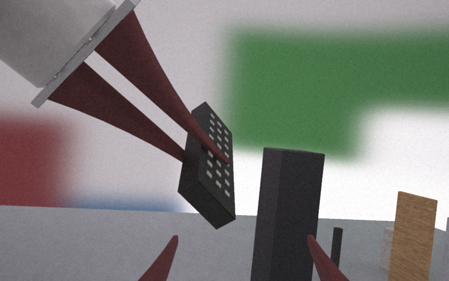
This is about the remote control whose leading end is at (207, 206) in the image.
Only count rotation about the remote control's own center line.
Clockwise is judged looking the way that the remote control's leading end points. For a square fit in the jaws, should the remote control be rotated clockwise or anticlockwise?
clockwise
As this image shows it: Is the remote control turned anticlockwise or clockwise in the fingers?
clockwise
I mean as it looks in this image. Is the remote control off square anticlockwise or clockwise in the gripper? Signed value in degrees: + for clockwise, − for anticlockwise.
5
